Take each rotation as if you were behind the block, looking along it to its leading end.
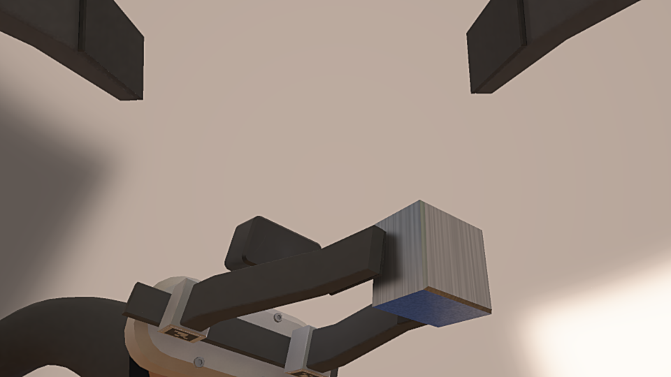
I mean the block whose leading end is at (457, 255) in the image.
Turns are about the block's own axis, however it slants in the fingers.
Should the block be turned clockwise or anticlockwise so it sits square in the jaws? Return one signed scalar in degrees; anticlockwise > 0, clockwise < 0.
6
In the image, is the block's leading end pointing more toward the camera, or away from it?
toward
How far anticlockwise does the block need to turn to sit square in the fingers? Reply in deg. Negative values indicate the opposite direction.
6
